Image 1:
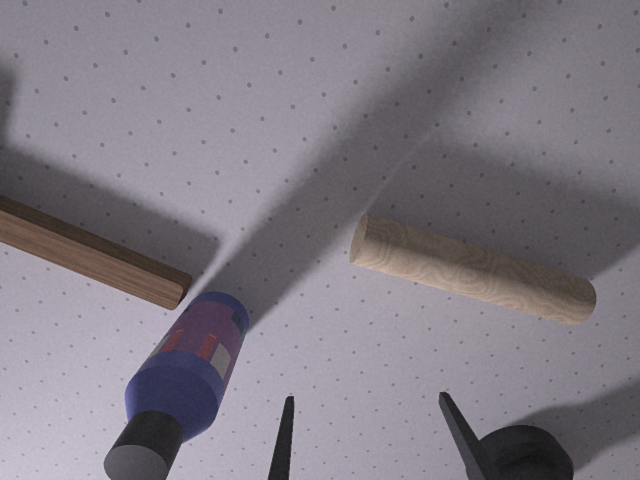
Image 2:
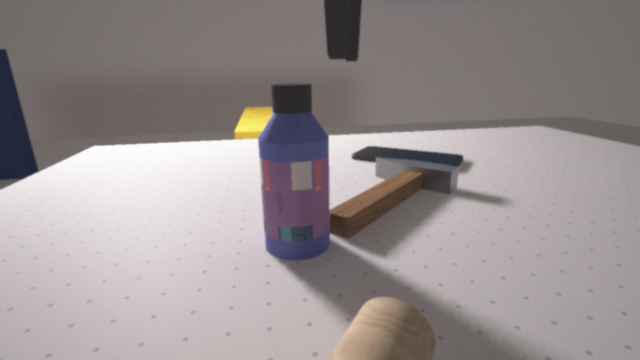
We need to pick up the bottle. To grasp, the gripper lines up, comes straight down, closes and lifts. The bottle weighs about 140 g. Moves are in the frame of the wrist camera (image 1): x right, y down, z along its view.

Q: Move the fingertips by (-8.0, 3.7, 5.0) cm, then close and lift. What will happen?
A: A finger hits the bottle on the way in.
